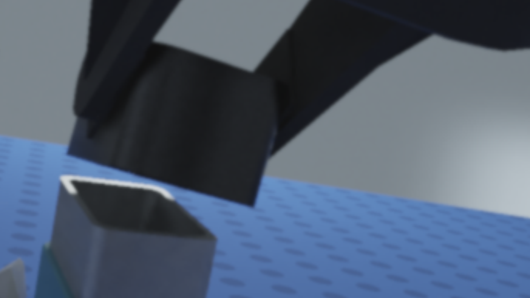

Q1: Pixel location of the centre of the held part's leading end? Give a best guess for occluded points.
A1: (151, 179)
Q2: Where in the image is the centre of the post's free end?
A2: (132, 205)
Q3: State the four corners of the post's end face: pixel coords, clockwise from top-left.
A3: (58, 174), (161, 186), (223, 242), (95, 228)
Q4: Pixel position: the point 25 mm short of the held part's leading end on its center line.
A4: (182, 71)
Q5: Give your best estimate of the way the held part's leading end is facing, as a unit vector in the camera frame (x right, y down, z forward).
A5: [-0.28, 0.96, -0.04]
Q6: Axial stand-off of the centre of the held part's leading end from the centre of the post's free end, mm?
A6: 8.0 mm
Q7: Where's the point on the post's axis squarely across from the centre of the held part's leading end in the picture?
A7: (138, 171)
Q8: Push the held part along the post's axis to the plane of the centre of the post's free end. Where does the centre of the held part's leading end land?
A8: (145, 214)
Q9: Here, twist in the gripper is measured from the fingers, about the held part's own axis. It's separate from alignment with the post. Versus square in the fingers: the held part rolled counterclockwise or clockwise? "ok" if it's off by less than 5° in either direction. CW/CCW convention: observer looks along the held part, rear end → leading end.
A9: ok
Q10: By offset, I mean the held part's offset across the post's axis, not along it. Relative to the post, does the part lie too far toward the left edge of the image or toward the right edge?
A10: It lies too far toward the right edge.
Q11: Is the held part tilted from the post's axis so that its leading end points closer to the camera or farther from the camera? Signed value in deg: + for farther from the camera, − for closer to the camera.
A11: -11
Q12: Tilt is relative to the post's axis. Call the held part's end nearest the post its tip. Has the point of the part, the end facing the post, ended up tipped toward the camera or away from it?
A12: Toward the camera
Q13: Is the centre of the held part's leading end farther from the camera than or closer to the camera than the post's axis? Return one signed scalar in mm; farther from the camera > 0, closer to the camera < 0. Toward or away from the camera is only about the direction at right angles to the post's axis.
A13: -7.0
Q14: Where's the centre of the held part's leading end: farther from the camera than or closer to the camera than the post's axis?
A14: closer
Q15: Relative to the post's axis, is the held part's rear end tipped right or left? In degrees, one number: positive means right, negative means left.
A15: 6
